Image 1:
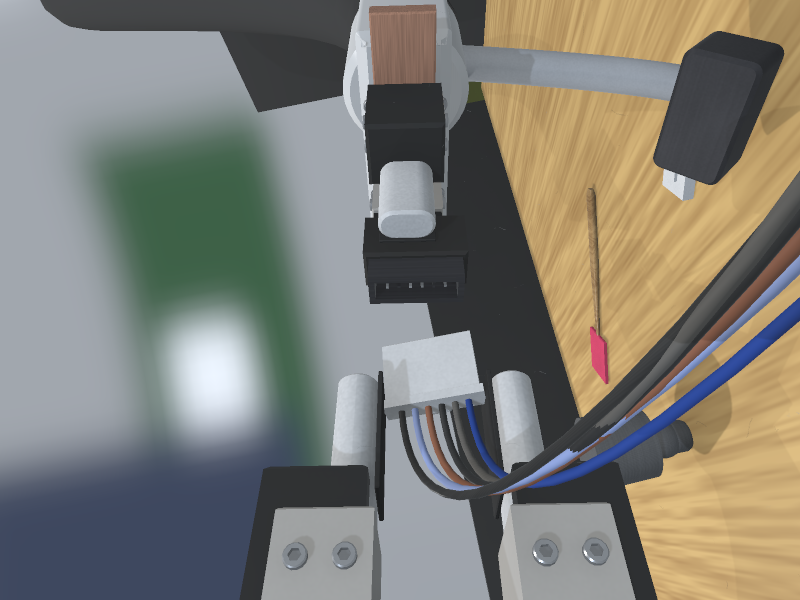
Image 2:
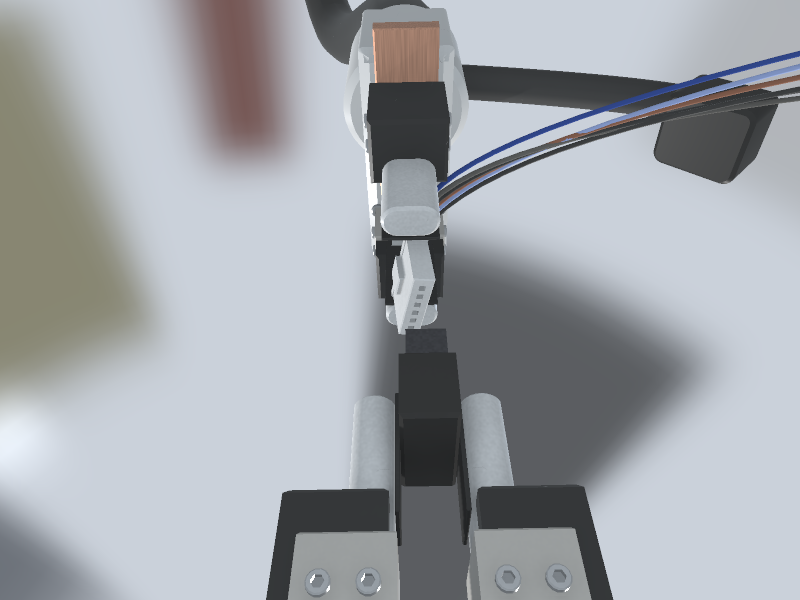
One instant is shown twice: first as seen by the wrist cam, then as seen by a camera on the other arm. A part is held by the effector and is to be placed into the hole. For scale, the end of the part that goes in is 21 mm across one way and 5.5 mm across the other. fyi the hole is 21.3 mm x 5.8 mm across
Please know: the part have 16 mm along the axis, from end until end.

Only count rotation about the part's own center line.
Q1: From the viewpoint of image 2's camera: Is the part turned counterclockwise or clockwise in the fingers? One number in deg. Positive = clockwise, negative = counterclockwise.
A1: 11
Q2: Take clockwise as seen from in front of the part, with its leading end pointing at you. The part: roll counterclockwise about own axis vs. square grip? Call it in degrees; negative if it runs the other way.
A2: -11
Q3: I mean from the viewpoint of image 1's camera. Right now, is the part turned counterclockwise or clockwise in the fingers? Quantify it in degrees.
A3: counterclockwise, 11°
